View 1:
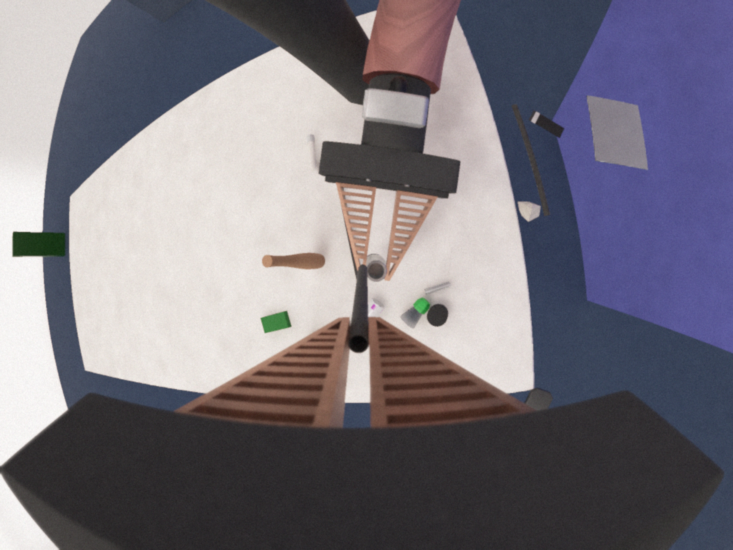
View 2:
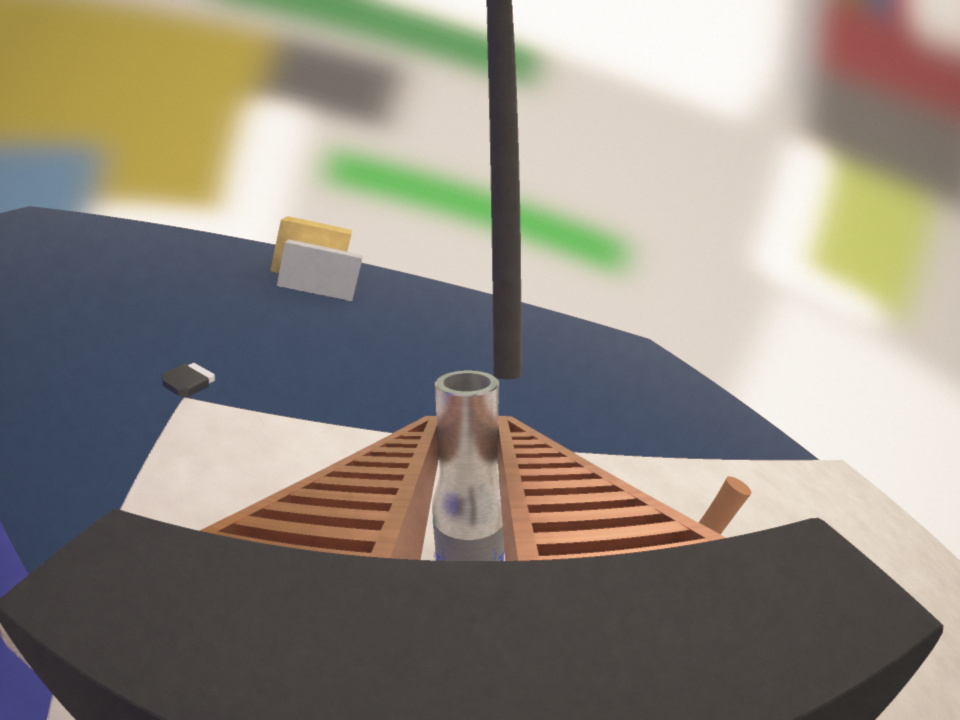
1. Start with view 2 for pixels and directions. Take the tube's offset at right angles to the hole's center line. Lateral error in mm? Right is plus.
12.0 mm
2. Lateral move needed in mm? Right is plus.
-12.0 mm
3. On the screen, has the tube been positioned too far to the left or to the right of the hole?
It has been positioned too far to the right.
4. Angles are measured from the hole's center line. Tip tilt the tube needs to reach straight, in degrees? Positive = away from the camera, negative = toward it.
+6°
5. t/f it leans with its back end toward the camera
false
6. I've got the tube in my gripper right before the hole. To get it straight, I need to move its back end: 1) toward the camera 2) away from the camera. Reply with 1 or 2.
1
